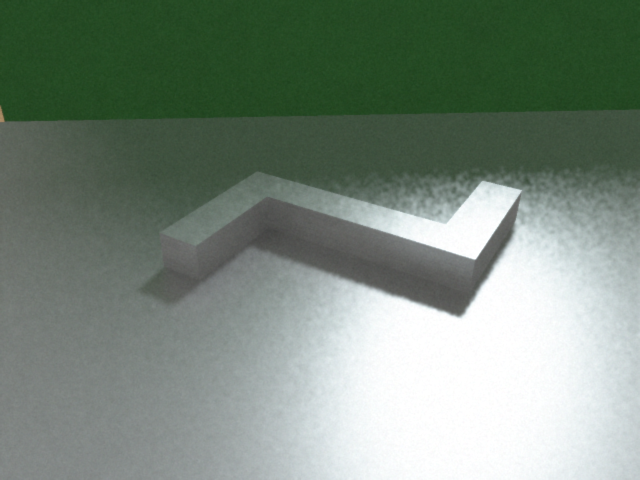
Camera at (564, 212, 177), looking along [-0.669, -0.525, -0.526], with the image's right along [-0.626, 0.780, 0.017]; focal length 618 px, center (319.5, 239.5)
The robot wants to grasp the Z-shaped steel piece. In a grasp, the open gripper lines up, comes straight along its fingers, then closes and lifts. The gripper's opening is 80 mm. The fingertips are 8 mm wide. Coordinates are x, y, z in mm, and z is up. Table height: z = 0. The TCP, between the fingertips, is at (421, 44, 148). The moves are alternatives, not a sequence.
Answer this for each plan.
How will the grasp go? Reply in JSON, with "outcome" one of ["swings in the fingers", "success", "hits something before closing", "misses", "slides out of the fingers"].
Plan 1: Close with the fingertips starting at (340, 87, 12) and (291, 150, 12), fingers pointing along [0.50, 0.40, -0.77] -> {"outcome": "hits something before closing"}
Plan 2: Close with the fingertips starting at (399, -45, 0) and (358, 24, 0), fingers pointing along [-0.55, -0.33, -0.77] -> {"outcome": "hits something before closing"}
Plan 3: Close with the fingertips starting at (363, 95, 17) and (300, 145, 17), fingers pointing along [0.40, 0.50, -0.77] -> {"outcome": "slides out of the fingers"}
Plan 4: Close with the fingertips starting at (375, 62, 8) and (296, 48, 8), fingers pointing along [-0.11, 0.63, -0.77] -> {"outcome": "success"}
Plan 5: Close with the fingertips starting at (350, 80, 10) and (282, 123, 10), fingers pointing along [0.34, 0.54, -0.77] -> {"outcome": "hits something before closing"}
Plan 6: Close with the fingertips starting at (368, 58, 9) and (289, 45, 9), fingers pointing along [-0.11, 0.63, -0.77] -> {"outcome": "success"}
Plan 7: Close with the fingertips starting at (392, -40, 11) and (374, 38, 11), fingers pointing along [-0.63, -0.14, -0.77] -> {"outcome": "swings in the fingers"}
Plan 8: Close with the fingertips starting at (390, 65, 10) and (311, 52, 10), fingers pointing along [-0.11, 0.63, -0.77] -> {"outcome": "success"}
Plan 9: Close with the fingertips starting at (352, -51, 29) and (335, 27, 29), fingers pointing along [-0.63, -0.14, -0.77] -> {"outcome": "misses"}
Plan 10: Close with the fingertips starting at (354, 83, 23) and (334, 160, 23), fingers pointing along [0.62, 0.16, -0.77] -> {"outcome": "misses"}
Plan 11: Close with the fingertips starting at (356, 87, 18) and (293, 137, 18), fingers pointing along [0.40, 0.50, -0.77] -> {"outcome": "slides out of the fingers"}
